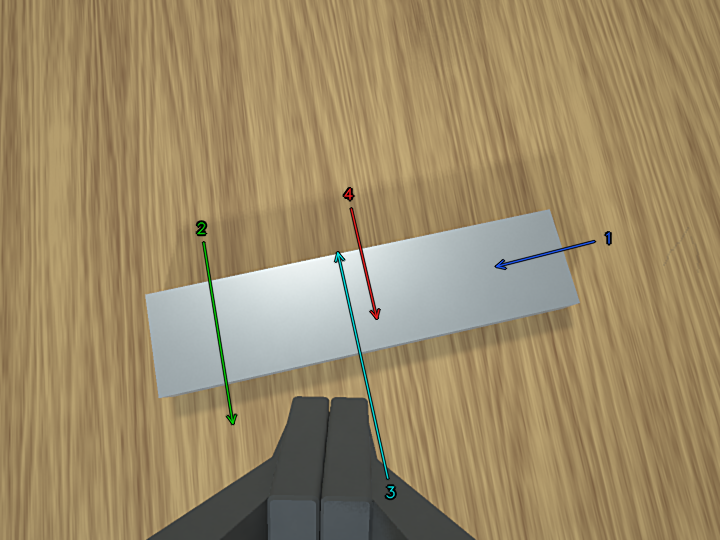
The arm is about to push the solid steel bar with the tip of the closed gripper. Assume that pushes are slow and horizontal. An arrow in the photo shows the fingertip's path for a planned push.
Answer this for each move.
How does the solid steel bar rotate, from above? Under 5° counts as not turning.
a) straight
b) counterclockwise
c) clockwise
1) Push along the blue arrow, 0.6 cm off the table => a
